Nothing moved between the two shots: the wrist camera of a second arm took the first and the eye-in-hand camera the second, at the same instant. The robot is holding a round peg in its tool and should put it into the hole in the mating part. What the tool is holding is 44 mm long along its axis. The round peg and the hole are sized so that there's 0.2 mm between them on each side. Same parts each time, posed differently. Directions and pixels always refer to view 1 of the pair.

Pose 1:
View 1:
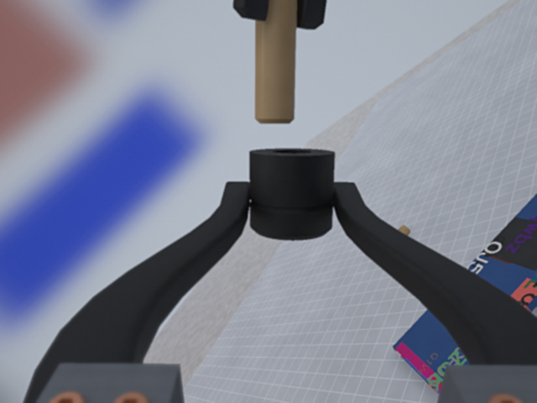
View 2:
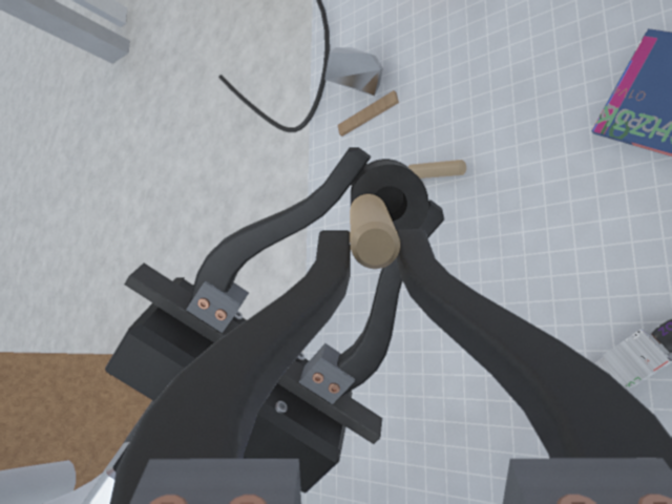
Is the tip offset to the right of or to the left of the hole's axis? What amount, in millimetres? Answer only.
Left, 5.1 mm
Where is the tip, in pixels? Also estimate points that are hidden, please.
(274, 123)
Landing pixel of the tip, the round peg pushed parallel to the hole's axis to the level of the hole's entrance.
(274, 153)
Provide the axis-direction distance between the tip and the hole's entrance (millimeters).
8.2 mm

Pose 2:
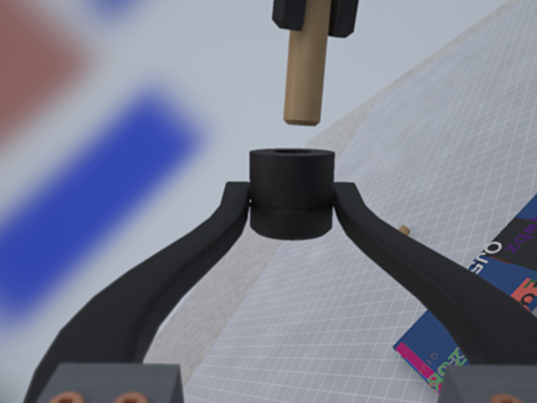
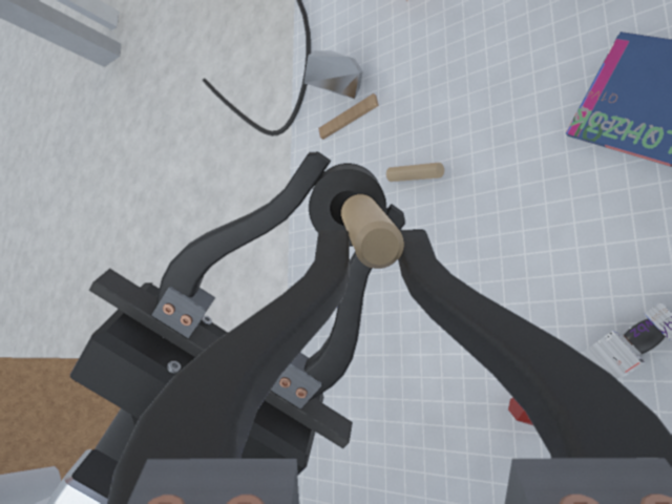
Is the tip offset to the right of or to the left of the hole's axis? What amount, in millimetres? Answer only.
Right, 2.6 mm
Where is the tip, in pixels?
(301, 125)
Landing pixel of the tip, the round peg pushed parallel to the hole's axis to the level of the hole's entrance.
(300, 151)
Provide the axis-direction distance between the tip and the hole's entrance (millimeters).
7.6 mm

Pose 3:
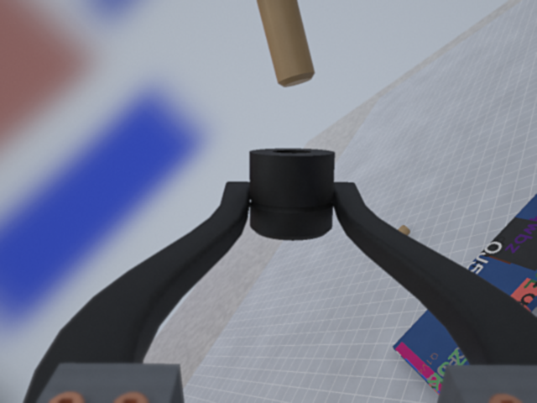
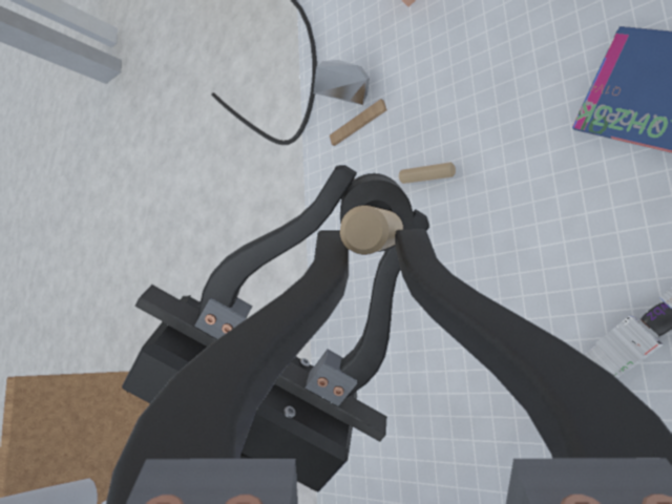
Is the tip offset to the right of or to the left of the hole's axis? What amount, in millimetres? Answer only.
Right, 1.3 mm
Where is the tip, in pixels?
(297, 82)
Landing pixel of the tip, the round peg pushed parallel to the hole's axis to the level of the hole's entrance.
(296, 151)
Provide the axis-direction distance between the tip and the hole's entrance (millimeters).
19.7 mm

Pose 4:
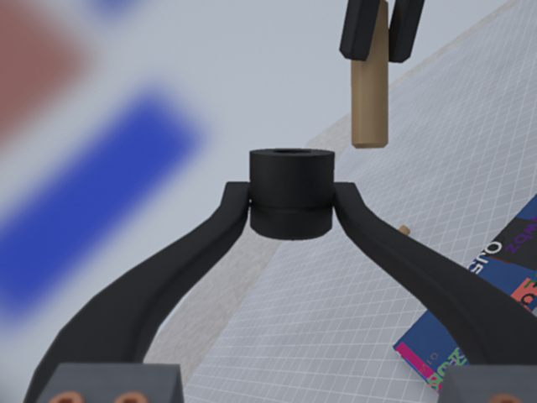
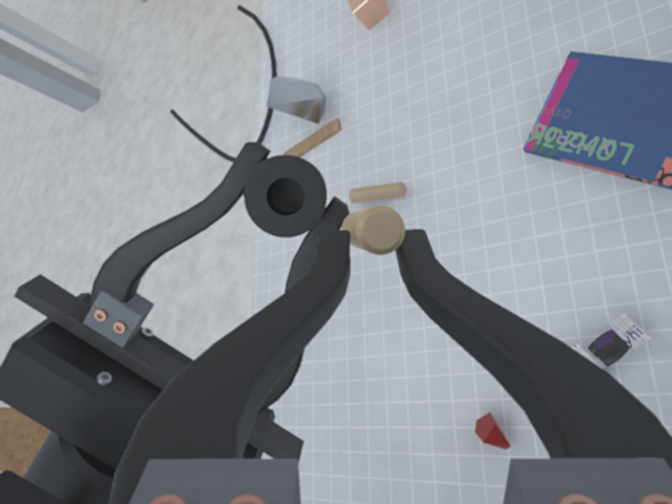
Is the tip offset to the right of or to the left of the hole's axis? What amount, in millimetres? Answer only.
Right, 23.2 mm
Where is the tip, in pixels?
(369, 148)
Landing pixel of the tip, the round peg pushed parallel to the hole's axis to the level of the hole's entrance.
(369, 150)
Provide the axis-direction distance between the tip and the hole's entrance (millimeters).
0.7 mm

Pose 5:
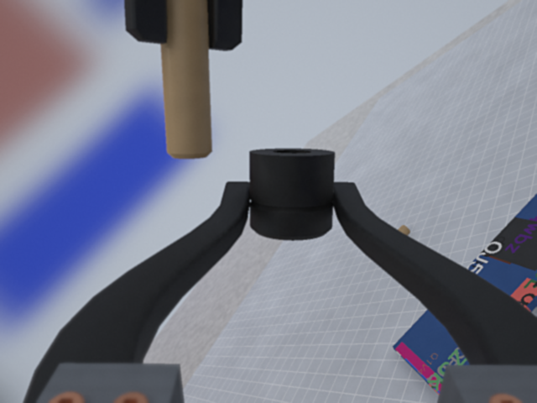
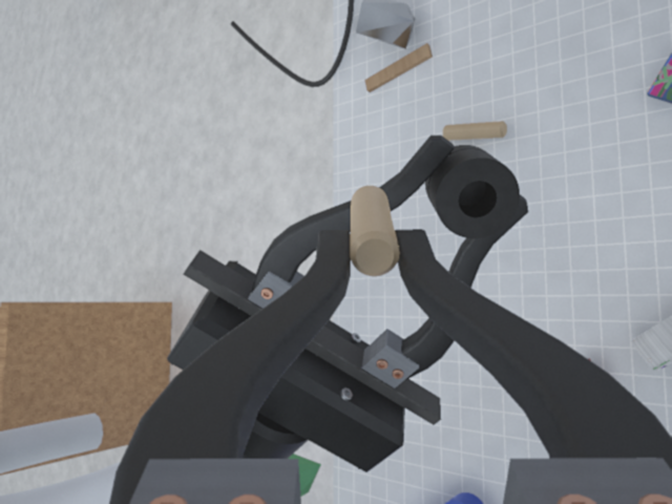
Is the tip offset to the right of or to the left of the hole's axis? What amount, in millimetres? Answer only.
Left, 27.5 mm
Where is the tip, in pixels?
(190, 157)
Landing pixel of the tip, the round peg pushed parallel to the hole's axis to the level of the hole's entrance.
(190, 158)
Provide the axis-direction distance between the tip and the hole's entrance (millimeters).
0.2 mm

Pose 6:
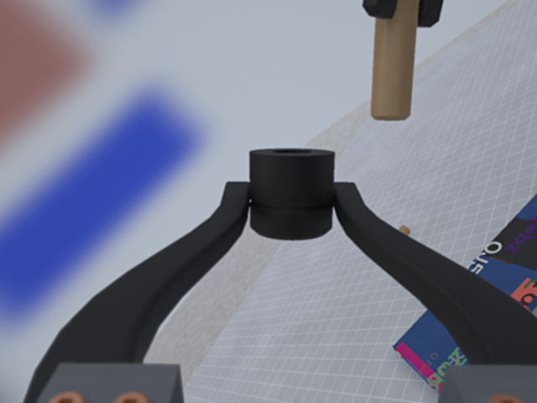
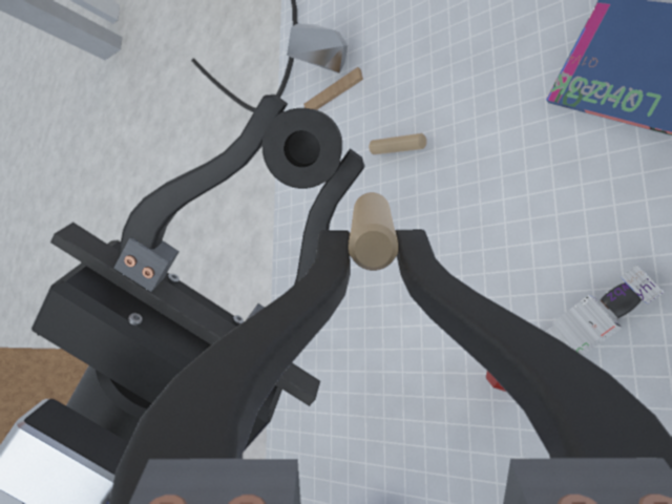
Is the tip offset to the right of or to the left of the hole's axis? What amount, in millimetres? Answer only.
Right, 27.8 mm
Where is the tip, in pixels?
(389, 120)
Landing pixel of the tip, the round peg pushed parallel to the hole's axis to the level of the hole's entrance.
(387, 152)
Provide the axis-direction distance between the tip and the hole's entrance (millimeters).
9.3 mm
